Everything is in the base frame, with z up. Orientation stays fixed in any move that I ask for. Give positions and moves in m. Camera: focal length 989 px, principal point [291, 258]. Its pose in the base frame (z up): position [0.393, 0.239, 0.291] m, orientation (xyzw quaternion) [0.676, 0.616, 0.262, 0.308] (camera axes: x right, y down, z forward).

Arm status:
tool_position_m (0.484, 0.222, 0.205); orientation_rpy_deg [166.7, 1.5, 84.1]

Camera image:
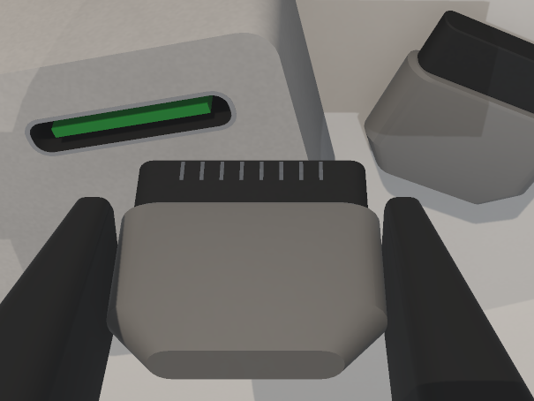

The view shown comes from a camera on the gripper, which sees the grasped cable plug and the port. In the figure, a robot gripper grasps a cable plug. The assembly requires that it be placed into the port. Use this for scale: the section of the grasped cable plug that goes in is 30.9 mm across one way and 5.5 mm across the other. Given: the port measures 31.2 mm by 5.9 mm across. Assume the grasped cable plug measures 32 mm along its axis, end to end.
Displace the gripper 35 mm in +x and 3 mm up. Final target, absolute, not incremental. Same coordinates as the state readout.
(0.519, 0.222, 0.208)
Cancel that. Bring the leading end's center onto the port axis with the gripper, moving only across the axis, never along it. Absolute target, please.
(0.486, 0.202, 0.205)
